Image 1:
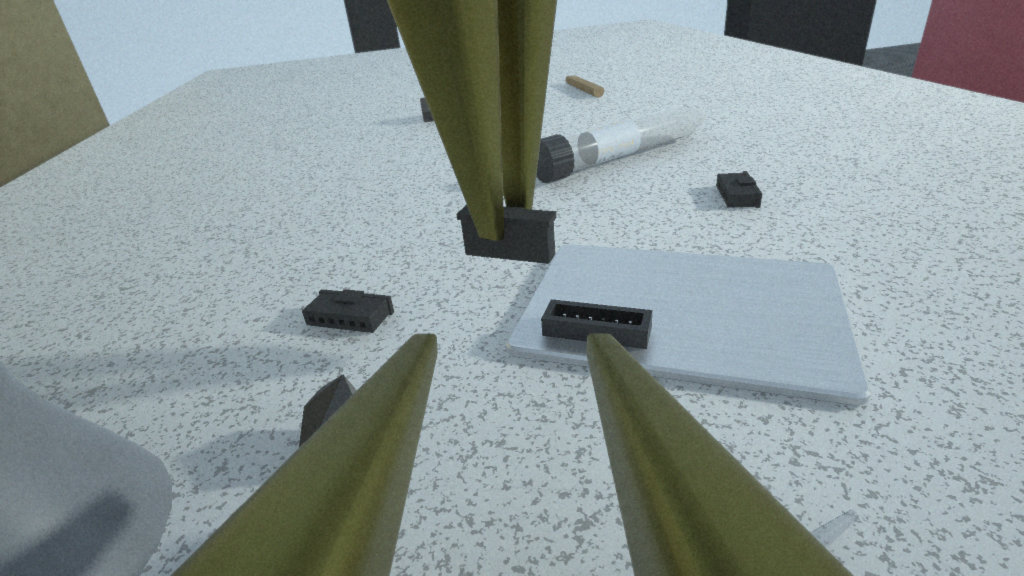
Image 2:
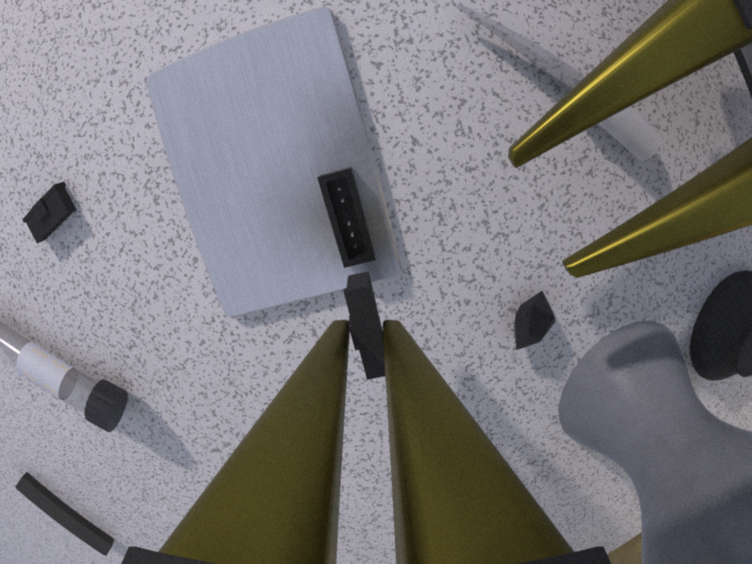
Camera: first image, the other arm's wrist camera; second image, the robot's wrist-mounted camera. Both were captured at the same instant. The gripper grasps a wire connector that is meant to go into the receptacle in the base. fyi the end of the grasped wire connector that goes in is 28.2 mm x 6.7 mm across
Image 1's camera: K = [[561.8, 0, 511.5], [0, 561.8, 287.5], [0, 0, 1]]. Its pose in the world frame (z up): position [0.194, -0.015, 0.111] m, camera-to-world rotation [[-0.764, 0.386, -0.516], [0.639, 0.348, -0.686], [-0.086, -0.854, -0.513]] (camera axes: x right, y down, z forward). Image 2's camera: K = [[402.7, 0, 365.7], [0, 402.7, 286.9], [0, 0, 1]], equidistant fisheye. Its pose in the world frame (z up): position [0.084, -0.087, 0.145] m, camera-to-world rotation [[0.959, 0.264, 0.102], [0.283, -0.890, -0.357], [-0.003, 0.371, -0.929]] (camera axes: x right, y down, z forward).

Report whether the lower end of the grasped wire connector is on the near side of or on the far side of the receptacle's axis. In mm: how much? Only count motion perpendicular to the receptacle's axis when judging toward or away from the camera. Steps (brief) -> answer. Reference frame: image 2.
Image 2: leading end at [368, 314], receptacle at [347, 219]
Image 1: leading end at [509, 254], receptacle at [596, 314]
Let g be the gap along the axis, d the offset away from image 2's camera, and s the offset to the right in image 2
s ≈ 9.1 mm
In image 2 it looks 27.5 mm out along the axis: 0.22 g + 0.96 d - 0.15 s = 27.5
In image 1 it looks 18.7 mm out along the axis: 0.83 g + 0.29 d - 0.48 s = 18.7
Solving: g = 18.8 mm, d = 25.8 mm
=> 25.8 mm to the far side

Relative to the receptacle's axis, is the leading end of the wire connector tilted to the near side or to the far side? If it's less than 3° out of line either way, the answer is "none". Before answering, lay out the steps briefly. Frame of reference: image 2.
Leading end at [368, 314]
10 mm back along its center line: [368, 328]
If it were straight, that would be at [368, 328]
The difference has a component of 0.0 px to the near side
At about 3.01 px/mm, that's 0.0 / 3.01 = 0.0 mm
Its back end leans asin(0.0 / 10) = 0° that way
=> none

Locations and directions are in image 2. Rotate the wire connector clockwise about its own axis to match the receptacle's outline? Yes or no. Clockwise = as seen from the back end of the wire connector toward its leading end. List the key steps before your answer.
Across its leading end, its midline runs from [357, 316] to [378, 312]
Matched to the receptacle, that would run from [357, 316] to [378, 311]
So it's rolled about 2° clockwise
=> no

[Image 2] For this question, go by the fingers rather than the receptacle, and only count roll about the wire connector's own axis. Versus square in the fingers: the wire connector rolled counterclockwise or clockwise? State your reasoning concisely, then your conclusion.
Across its leading end, its midline runs from [357, 316] to [378, 312]
Square in the fingers, that would run from [357, 314] to [378, 314]
So it's rolled about 13° counterclockwise
=> counterclockwise

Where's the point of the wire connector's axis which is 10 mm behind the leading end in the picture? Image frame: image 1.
[506, 225]

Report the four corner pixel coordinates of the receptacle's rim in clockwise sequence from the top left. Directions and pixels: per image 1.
[555, 303], [644, 313], [641, 325], [550, 315]

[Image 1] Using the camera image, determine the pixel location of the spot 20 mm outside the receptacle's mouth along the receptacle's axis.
[596, 258]

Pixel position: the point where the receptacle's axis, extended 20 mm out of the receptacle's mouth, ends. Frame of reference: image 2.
[343, 233]

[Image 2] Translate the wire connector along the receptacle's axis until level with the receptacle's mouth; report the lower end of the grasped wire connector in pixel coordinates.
[367, 291]

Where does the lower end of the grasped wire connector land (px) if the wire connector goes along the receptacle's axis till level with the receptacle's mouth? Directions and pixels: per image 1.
[514, 305]

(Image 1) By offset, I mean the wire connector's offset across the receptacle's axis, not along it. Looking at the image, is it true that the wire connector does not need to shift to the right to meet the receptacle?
No
